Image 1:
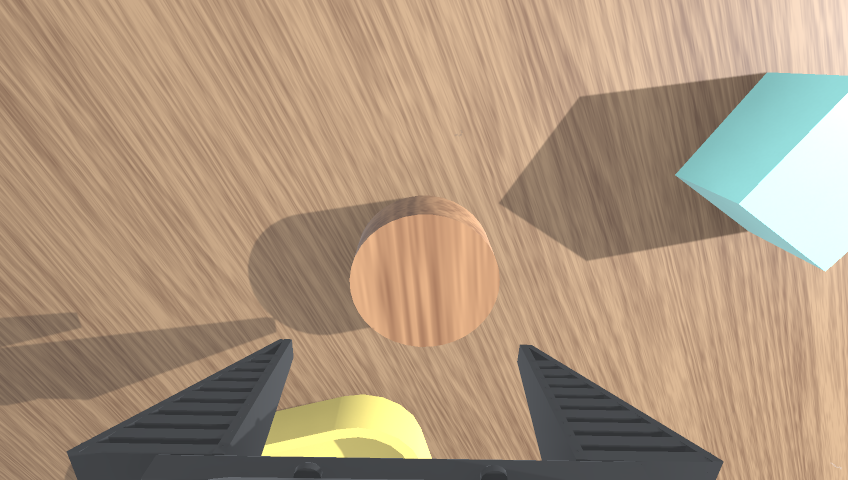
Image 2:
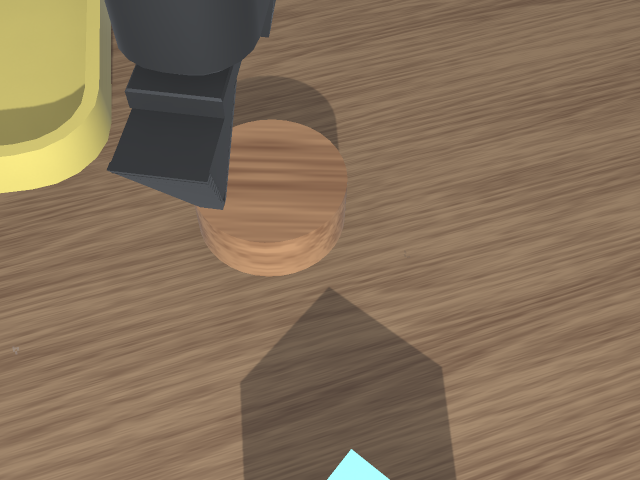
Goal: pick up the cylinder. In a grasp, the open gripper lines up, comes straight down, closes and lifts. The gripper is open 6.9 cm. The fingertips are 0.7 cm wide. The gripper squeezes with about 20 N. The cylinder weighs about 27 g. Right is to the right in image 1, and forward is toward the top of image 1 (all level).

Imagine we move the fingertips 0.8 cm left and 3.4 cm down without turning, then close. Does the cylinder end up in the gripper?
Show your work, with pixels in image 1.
Open fingertips: (294, 292) and (477, 297)
Their height above the table: 1.2 cm
Way in: a finger hits the cylinder at (490, 311).
Answer: No.
